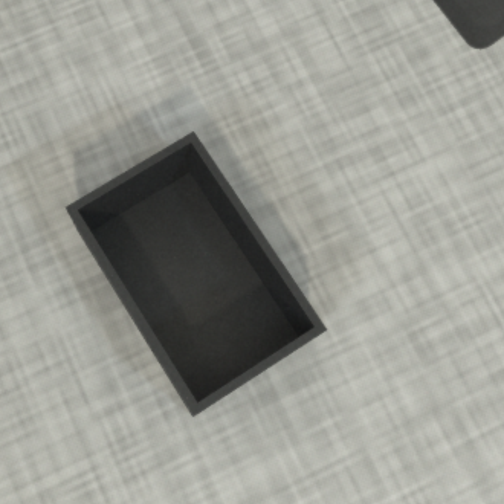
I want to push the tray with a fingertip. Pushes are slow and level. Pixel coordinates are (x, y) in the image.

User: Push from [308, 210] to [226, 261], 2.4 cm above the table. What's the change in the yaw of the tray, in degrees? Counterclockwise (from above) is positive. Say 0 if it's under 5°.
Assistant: 0
